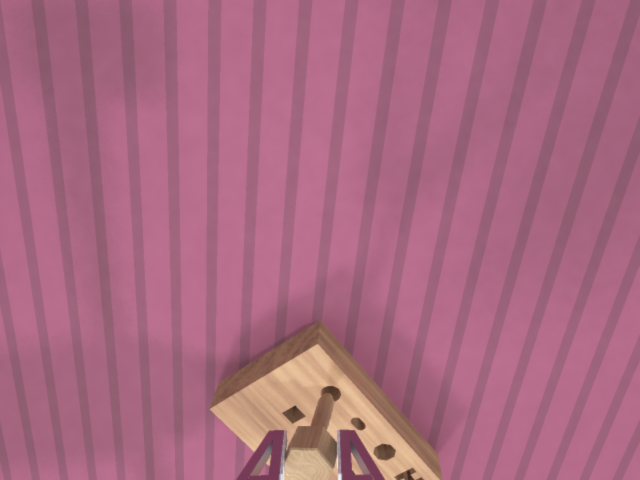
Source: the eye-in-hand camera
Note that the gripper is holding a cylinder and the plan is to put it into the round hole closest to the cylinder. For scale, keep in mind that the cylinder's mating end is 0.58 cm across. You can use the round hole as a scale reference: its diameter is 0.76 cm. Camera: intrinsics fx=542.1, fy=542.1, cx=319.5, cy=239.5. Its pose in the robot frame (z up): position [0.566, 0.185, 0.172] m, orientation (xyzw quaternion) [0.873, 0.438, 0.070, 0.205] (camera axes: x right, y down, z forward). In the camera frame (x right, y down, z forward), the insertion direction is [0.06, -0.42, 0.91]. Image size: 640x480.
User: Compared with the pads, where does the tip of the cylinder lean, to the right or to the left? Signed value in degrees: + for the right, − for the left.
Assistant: 11
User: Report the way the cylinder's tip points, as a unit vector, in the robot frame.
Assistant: [0.14, 0.06, -0.99]
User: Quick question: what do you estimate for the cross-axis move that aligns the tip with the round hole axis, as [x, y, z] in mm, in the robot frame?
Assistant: [1.5, -0.1, 0.0]
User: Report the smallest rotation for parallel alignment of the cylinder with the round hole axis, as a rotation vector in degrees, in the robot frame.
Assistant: [-4, 8, 0]
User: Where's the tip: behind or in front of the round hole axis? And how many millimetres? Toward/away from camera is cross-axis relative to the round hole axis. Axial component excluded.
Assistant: 1.2 mm in front
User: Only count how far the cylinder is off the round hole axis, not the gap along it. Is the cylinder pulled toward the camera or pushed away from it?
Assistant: pulled
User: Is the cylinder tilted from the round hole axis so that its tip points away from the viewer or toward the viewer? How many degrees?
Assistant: 4° away
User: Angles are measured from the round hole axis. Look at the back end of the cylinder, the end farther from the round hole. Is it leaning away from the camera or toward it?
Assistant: Toward it
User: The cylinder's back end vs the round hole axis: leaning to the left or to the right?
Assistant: left
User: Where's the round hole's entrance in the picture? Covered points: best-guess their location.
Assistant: [330, 394]
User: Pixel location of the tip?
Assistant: [328, 396]
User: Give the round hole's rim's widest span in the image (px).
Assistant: 21
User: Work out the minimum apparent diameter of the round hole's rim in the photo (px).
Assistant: 16
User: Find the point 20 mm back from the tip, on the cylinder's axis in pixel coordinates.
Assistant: [317, 433]
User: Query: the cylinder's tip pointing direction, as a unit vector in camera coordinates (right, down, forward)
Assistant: [0.19, -0.34, 0.92]
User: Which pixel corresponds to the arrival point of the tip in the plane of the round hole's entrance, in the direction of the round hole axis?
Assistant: [328, 391]
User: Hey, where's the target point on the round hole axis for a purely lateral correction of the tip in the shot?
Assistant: [330, 399]
